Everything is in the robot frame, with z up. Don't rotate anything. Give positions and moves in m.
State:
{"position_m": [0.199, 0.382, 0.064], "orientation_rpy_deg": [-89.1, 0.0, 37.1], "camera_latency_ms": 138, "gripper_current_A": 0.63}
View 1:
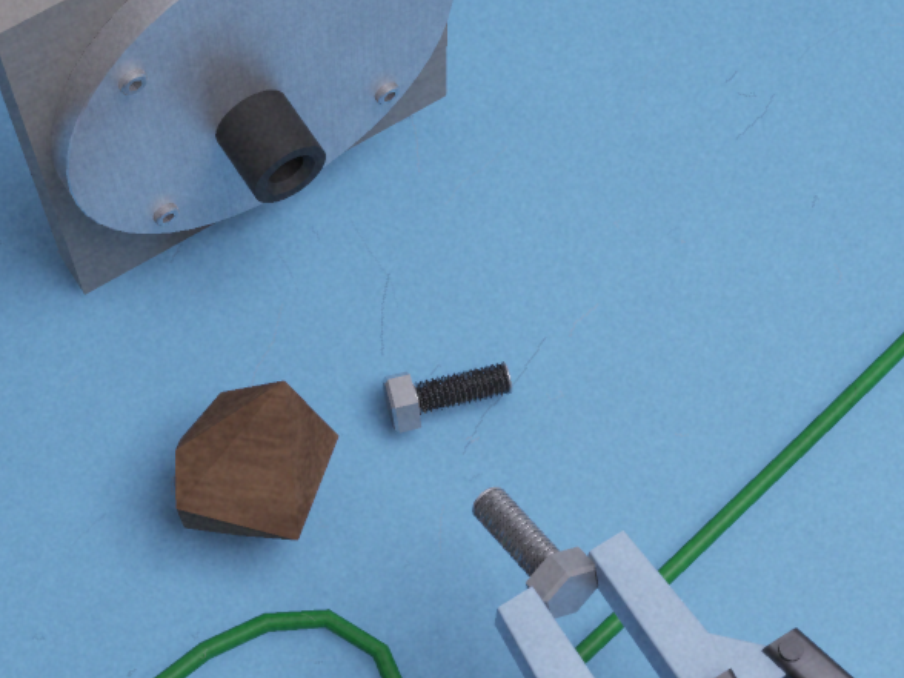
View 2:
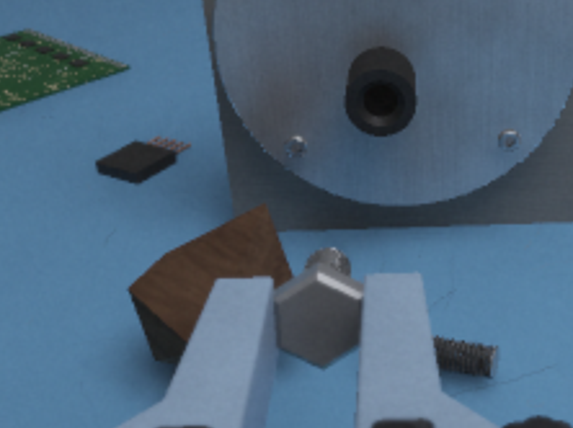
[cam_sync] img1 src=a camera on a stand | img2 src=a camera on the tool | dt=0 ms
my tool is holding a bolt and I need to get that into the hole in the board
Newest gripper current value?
0.63 A
